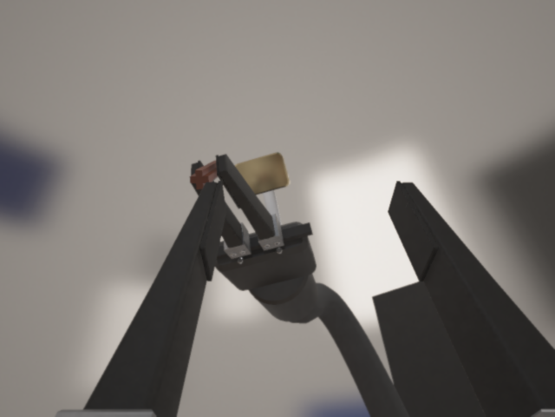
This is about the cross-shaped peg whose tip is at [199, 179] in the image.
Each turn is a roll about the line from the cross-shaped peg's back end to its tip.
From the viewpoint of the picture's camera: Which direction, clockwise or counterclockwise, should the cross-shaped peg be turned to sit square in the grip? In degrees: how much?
counterclockwise, 16 degrees
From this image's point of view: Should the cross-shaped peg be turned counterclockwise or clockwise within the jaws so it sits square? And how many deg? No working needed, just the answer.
counterclockwise, 16 degrees
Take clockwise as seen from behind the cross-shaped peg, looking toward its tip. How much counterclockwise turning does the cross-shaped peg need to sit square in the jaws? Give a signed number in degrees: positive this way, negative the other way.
-16
